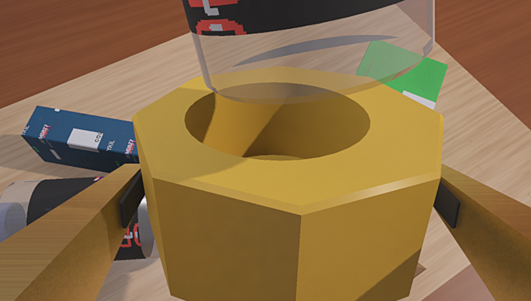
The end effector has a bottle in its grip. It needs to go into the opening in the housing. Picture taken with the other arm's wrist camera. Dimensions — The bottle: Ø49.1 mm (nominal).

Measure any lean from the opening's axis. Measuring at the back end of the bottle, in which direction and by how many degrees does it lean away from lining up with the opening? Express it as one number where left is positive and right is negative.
+12°
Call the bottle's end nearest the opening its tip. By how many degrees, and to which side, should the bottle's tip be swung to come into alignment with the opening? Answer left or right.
12 degrees, left
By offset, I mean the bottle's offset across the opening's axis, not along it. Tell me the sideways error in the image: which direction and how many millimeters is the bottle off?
Right, 9 mm
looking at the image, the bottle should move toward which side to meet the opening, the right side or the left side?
the left side
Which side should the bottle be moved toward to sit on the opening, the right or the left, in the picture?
left
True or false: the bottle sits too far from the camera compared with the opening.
False
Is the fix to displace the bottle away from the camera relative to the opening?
Yes
